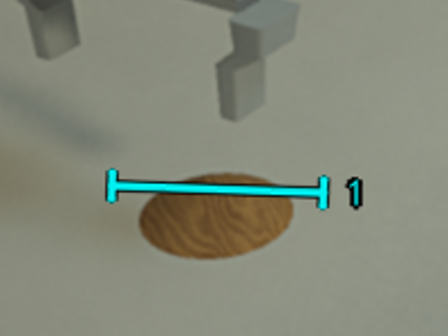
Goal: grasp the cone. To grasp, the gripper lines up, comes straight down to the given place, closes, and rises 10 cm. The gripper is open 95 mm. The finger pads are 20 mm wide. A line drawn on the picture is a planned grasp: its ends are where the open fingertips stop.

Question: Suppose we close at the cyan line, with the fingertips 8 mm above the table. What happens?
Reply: It slips out of the fingers as they lift.
